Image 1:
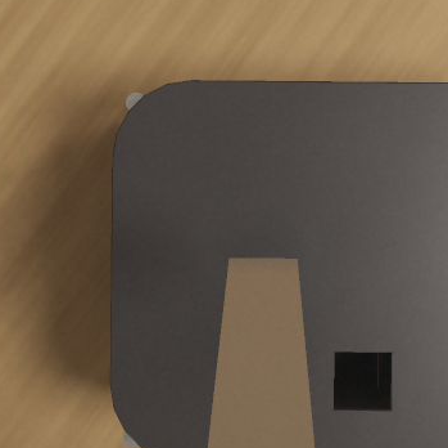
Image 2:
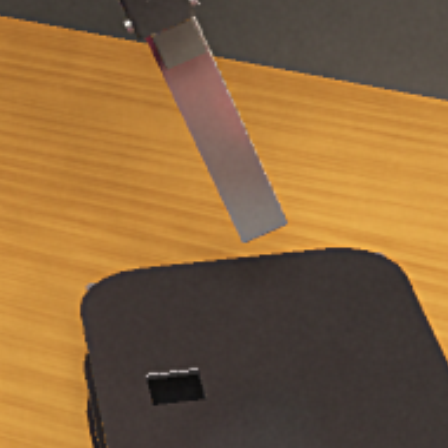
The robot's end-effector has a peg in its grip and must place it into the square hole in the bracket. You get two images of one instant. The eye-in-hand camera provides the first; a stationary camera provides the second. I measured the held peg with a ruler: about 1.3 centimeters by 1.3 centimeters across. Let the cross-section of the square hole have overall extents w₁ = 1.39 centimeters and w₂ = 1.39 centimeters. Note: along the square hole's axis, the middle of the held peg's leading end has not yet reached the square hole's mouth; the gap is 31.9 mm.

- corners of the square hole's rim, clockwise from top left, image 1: [334, 352], [391, 353], [391, 410], [333, 409]
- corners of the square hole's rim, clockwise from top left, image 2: [145, 375], [198, 369], [206, 398], [153, 405]
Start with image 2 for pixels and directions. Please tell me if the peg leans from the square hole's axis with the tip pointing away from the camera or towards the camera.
away
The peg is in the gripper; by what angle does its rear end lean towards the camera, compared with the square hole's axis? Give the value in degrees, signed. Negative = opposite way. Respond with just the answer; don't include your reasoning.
3
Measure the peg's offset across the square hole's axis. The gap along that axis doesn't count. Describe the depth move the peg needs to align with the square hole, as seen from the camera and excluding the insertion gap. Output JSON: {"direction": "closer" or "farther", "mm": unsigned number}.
{"direction": "closer", "mm": 28.3}
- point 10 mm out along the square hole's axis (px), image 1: [369, 394]
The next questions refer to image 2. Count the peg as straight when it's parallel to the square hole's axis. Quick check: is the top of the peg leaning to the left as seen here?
Yes.
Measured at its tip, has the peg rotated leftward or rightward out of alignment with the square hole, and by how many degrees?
Rightward, 21°
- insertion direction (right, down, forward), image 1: [0.00, 0.00, 1.00]
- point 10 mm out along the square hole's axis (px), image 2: [174, 354]
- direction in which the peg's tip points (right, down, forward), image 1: [0.01, -0.36, 0.93]
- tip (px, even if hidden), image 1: [262, 286]
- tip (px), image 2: [261, 223]
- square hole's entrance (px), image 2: [175, 386]
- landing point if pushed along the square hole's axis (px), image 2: [263, 324]
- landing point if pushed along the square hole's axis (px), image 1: [262, 265]
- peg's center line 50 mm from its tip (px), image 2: [190, 70]
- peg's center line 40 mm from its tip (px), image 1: [261, 430]
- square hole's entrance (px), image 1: [362, 381]
